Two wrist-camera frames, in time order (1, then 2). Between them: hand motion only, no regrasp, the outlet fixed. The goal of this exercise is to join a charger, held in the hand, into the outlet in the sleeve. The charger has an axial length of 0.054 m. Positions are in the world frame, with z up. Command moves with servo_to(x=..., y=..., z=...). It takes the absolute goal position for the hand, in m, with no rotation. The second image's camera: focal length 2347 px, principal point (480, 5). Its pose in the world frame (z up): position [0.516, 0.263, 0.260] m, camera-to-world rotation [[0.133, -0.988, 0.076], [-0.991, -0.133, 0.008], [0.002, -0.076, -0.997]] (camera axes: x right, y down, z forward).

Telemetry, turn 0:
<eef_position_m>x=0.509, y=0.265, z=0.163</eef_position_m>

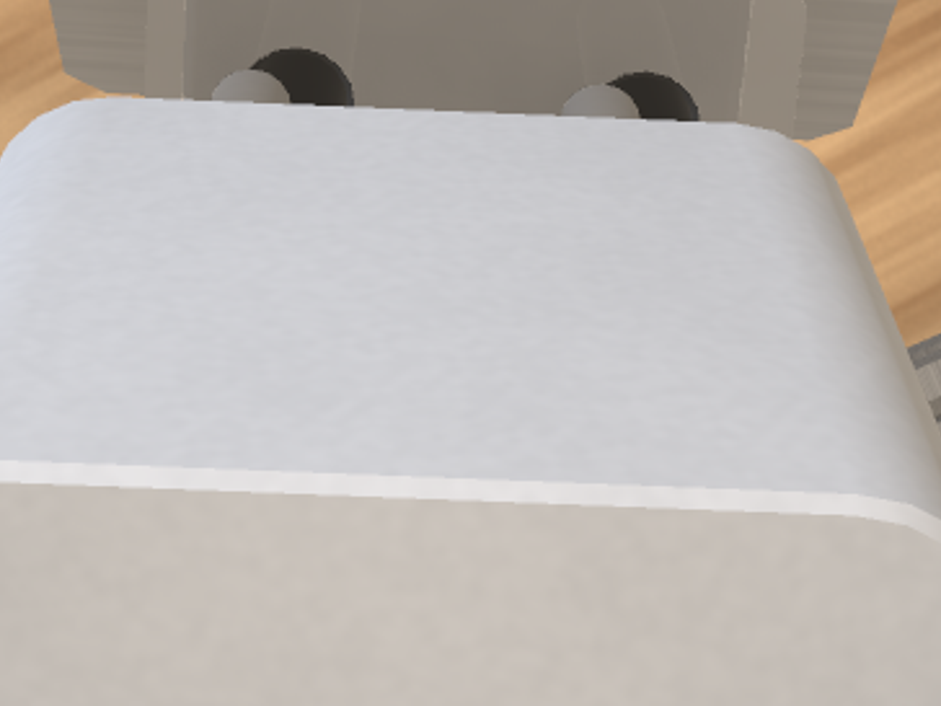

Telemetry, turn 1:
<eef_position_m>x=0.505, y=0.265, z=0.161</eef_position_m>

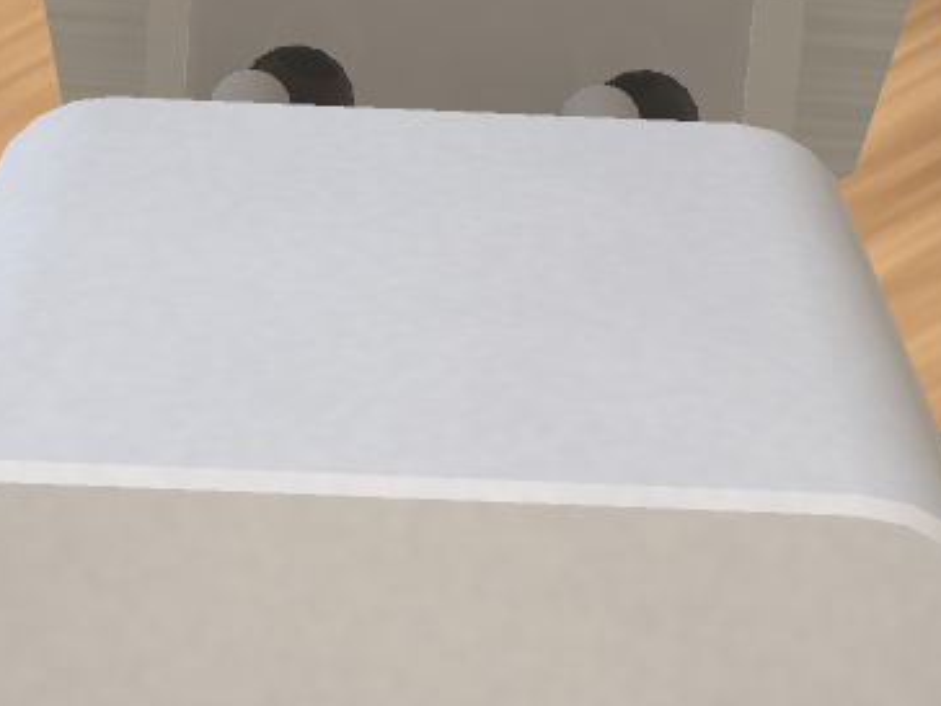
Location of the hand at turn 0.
x=0.509, y=0.265, z=0.163

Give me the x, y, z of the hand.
x=0.505, y=0.265, z=0.161
